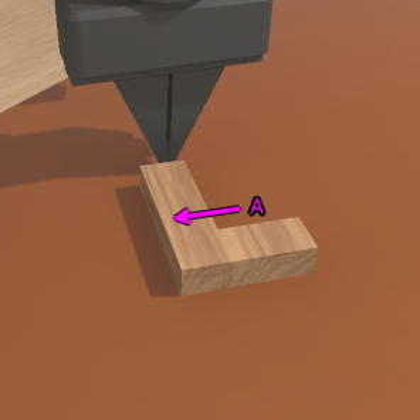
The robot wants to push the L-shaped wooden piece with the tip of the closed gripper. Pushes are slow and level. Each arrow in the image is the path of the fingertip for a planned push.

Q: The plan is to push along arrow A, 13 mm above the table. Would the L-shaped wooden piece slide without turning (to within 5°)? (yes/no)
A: no
